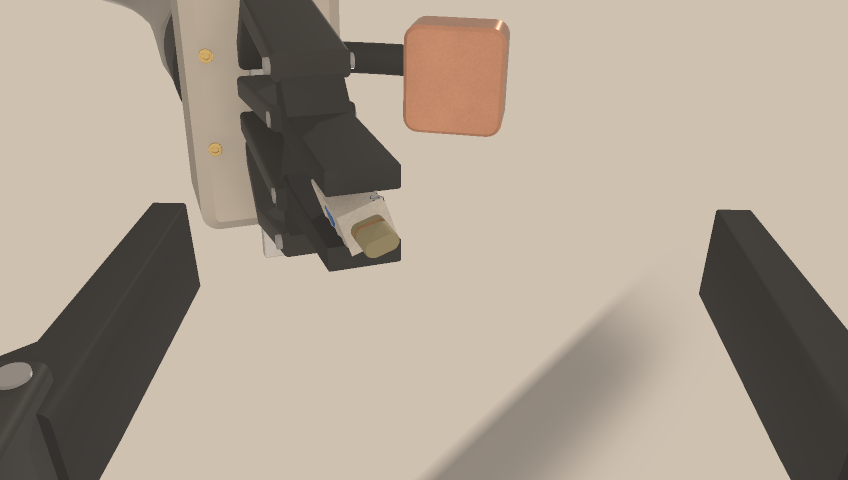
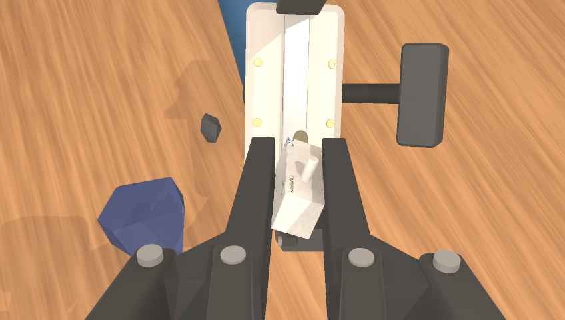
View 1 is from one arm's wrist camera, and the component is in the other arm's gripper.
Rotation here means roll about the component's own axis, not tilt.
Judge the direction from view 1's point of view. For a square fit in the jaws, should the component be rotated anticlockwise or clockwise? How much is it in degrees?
Clockwise, 19°
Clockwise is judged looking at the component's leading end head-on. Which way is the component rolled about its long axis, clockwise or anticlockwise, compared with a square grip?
Anticlockwise
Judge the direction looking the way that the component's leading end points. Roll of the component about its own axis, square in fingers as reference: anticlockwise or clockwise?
Clockwise
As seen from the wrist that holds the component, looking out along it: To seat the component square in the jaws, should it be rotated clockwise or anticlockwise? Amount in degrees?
Anticlockwise, 19°
